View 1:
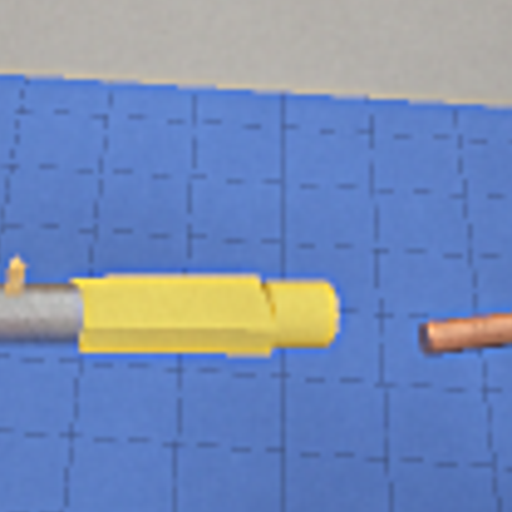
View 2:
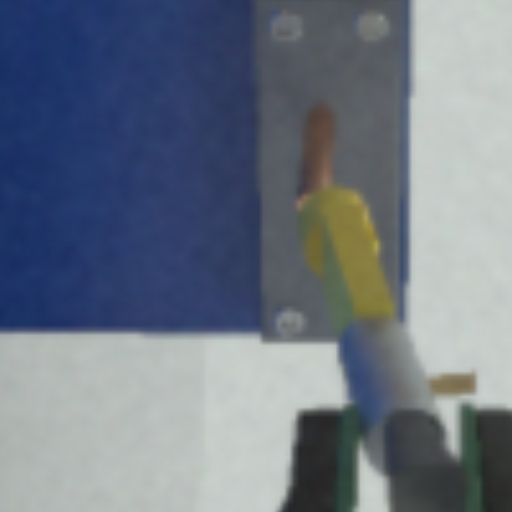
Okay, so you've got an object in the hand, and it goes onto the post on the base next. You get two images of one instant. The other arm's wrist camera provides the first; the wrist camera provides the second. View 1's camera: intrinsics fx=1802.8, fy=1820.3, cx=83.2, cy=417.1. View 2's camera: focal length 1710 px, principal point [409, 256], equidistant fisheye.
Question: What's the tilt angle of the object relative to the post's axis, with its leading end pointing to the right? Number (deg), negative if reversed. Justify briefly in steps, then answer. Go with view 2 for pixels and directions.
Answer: Leading end at [331, 219]
50 mm back along its center line: [387, 385]
If it were straight, that would be at [323, 389]
The difference has a component of 63.1 px to the right
At about 8.71 px/mm, that's 63.1 / 8.71 = 7.2 mm
Its tail end leans asin(7.2 / 50) = 8° that way, so its leading end points to the left
=> -8
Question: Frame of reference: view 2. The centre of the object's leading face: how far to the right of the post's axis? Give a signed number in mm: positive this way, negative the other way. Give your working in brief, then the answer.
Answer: Leading end at [331, 219], post at [313, 210]
Gap along the axis ≈ 14.9 mm
Pushed straight on, it lands at [333, 180]
Its miss has a component of 18.2 px to the right
Scale that way ≈ 6.68 px/mm
Offset = 18.2 / 6.68 = 2.7 mm
=> 2.7
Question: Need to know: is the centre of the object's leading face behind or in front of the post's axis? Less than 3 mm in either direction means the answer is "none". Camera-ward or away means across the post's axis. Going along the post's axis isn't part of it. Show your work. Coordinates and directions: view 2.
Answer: View 2: leading end at [331, 219], post at [313, 210]
View 1: leading end at [326, 314], post at [424, 339]
Let g be the gap along the axis, d the offset away from view 2's camera, and s the offset to the right in view 2
s ≈ 2.7 mm
In view 2 it looks 1.0 mm out along the axis: 0.39 g + 0.92 d - 0.01 s = 1.0
In view 1 it looks 14.5 mm out along the axis: 0.94 g - 0.21 d - 0.25 s = 14.5
Solving: g = 15.0 mm, d = -5.2 mm
=> In front
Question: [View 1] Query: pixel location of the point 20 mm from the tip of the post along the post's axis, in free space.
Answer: [301, 353]
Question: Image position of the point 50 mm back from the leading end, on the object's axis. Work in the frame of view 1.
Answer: [14, 314]
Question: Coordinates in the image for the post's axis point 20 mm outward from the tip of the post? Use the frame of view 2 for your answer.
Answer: [309, 265]
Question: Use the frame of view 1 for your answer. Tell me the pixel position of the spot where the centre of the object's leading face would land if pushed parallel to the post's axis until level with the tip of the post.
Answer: [417, 303]
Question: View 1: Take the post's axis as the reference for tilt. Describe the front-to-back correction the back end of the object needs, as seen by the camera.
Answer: Leaning away from the camera
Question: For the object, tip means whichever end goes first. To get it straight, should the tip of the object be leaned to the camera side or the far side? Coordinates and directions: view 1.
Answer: Lean it 6° to the camera side.
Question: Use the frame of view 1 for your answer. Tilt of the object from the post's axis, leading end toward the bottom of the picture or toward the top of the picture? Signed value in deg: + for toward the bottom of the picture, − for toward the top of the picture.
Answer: 6
